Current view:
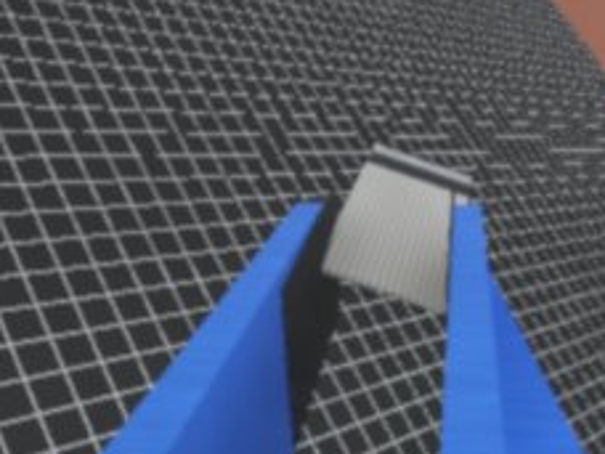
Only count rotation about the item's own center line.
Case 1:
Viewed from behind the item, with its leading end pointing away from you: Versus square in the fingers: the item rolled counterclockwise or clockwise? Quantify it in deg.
clockwise, 19 degrees
